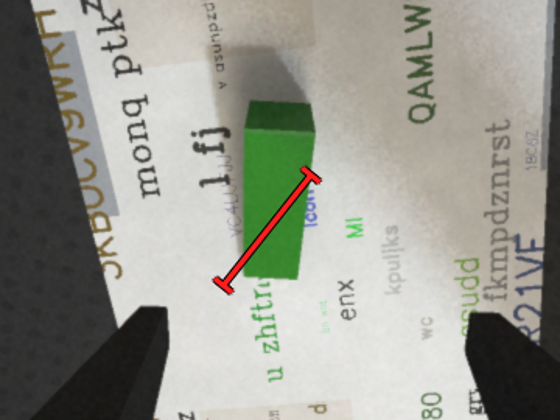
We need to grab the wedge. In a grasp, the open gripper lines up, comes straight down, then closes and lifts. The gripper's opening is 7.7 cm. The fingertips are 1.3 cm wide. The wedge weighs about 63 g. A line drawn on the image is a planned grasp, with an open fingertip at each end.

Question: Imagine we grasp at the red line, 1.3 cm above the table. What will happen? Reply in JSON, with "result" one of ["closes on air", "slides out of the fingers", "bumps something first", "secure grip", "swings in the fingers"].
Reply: {"result": "bumps something first"}
